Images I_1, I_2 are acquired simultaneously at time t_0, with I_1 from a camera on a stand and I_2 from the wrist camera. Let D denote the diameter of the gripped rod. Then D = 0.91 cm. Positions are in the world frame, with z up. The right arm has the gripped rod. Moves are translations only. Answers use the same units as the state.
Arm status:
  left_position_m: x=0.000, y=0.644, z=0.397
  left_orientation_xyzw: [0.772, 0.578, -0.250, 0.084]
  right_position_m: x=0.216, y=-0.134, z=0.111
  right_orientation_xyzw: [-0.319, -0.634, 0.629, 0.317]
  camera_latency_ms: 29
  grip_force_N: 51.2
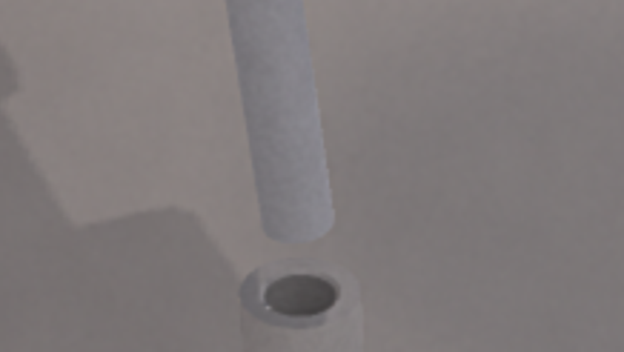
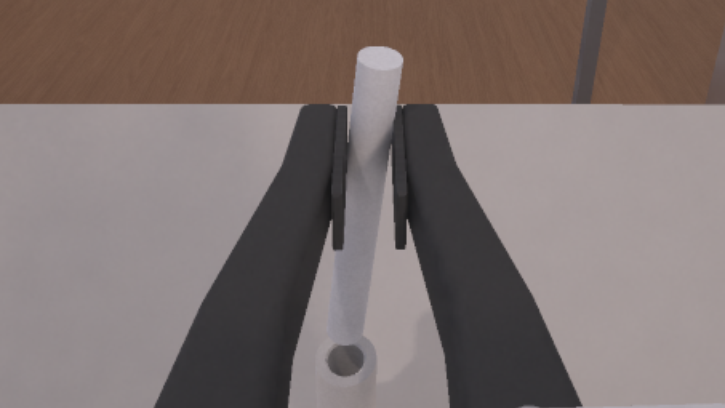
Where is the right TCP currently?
x=0.216, y=-0.134, z=0.111
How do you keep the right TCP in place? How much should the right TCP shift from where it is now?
x=0.000, y=0.000, z=0.000
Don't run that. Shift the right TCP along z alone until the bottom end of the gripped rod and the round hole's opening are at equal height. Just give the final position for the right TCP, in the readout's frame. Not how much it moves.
x=0.216, y=-0.134, z=0.100
